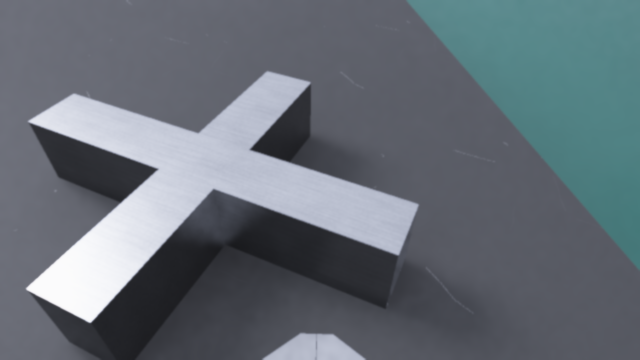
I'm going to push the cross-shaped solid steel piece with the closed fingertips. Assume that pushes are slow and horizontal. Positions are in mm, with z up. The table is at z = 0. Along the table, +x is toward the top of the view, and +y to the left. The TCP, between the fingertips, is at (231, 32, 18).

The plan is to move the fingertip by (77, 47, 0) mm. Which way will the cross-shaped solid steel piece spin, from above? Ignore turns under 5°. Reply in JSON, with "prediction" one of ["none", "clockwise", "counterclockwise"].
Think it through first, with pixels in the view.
The push goes from (316, 355) to (207, 175).
In the view, it goes mostly up.
The center of mass is at (211, 189).
The push's line passes through the center of mass.
Pushing up, through the center of mass, slides it with almost no turn.
Answer: {"prediction": "none"}

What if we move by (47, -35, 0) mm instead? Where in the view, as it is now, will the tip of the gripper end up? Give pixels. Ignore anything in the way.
(411, 234)

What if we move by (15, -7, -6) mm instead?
(336, 318)
